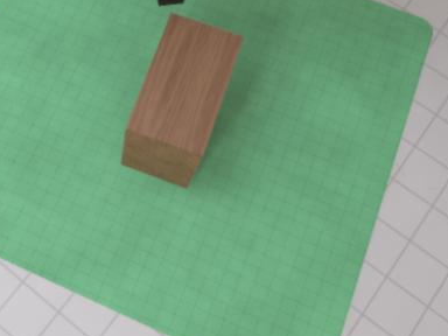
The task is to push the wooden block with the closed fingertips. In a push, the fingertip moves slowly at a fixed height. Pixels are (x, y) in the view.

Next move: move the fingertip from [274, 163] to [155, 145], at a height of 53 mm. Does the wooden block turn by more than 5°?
Yes.
